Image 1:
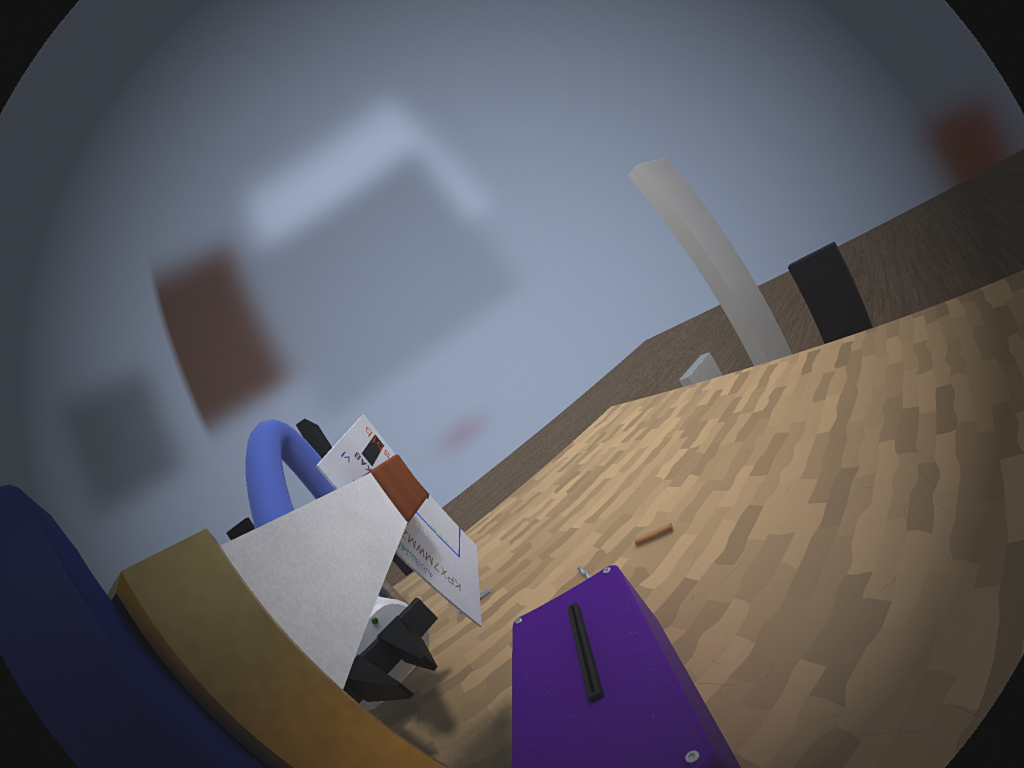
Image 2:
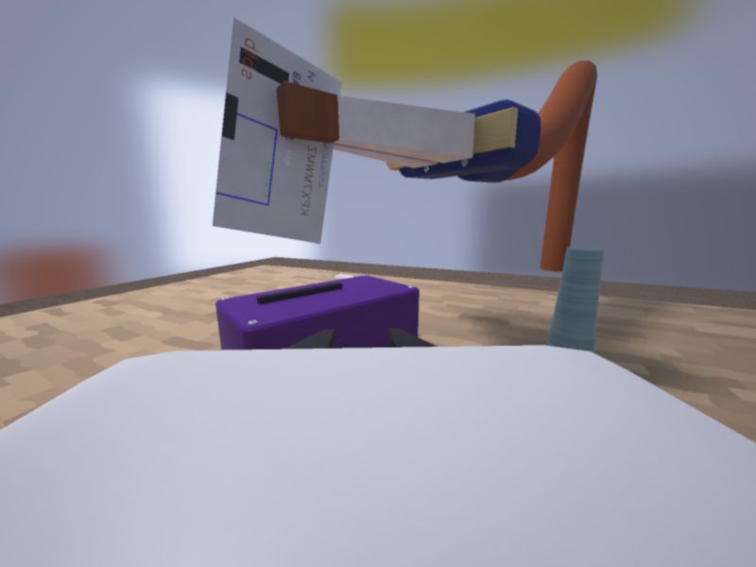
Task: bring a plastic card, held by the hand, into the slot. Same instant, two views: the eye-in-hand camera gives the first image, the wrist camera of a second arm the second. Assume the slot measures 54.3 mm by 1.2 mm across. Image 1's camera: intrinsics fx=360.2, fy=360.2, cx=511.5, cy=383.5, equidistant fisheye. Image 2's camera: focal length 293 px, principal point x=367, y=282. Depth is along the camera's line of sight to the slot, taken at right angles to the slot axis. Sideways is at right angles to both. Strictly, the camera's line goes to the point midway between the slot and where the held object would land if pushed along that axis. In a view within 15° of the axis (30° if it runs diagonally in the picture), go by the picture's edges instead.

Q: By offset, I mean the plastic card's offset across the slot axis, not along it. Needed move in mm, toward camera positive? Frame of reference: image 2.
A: -34.7 mm
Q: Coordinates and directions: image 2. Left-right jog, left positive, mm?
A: -14.4 mm
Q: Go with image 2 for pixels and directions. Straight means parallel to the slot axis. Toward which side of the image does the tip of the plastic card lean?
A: Left
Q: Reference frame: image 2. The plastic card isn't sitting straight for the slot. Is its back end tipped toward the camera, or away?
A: Away
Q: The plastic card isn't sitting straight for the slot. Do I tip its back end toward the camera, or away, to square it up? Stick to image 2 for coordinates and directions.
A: Toward
